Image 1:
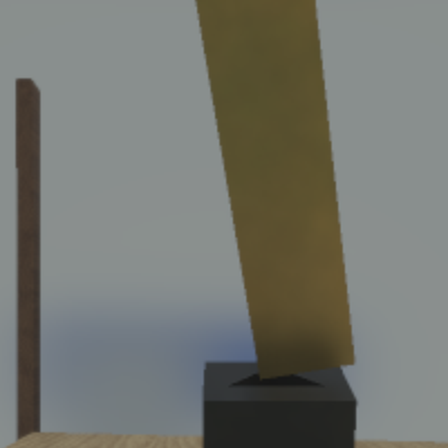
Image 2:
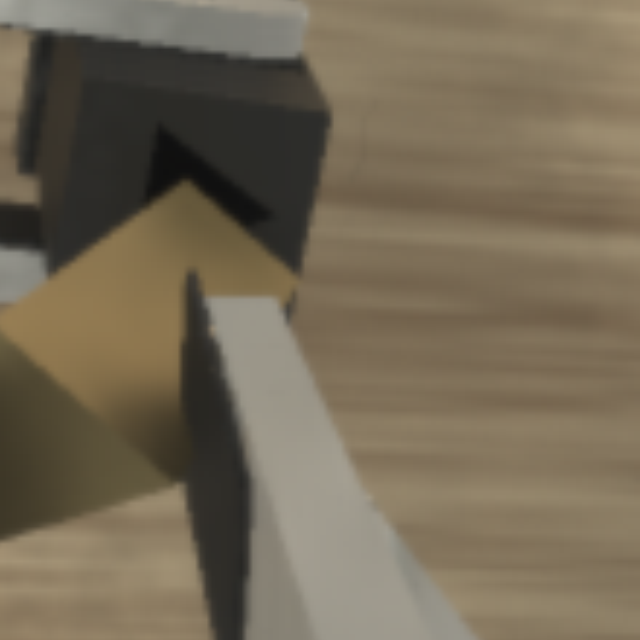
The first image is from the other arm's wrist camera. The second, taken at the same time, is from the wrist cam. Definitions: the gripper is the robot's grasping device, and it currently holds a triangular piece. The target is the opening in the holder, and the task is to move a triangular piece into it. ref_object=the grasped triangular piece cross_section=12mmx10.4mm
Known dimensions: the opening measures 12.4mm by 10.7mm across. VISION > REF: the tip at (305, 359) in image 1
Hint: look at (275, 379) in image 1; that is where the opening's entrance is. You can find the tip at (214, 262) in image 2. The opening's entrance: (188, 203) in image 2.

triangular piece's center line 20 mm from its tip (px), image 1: (283, 207)
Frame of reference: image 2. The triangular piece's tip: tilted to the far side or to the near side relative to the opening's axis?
far side
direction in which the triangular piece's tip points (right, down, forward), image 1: [0.17, 0.82, 0.54]
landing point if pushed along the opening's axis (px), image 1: (304, 374)
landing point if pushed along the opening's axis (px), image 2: (212, 254)
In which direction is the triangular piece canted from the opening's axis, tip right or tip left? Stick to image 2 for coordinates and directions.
right
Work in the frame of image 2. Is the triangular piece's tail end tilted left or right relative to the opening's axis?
left
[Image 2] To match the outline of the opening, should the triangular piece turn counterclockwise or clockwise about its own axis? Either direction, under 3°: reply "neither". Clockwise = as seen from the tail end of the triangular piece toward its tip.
neither
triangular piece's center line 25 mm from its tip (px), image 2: (177, 303)
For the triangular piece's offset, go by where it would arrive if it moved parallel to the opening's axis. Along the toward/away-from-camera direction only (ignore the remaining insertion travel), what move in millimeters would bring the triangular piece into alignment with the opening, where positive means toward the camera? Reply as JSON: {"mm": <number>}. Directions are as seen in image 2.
{"mm": 5}
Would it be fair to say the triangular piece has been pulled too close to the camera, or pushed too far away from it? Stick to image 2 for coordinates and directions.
pushed
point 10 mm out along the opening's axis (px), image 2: (199, 242)
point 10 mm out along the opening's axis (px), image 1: (276, 300)
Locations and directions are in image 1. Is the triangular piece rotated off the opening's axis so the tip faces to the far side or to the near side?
far side
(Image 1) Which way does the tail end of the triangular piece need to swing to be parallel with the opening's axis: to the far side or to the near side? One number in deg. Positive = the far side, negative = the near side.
14
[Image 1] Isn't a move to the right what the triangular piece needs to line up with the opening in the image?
No
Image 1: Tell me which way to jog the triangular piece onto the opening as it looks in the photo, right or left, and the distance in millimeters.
Left, 4 millimeters
